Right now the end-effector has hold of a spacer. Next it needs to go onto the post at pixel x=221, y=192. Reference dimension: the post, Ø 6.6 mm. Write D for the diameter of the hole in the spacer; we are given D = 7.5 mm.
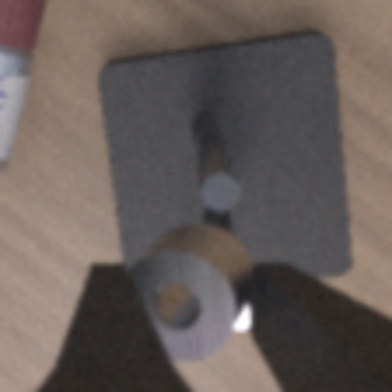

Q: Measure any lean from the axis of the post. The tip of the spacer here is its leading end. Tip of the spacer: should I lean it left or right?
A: Left.
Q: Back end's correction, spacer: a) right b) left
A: a
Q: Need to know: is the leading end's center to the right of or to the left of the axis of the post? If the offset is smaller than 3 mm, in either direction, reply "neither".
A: left
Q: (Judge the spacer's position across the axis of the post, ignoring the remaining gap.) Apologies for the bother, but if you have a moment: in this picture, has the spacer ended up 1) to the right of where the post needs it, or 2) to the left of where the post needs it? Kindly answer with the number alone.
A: 2
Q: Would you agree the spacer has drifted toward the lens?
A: No
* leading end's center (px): [201, 275]
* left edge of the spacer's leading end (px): [148, 278]
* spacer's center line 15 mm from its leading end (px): [176, 306]
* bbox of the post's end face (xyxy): [201, 174, 240, 211]
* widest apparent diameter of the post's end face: 39 px
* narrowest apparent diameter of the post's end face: 37 px
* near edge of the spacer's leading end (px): [192, 222]
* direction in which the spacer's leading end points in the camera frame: [0.42, -0.26, 0.87]
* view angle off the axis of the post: 14 degrees
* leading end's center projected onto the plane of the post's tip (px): [198, 250]
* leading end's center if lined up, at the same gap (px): [225, 212]
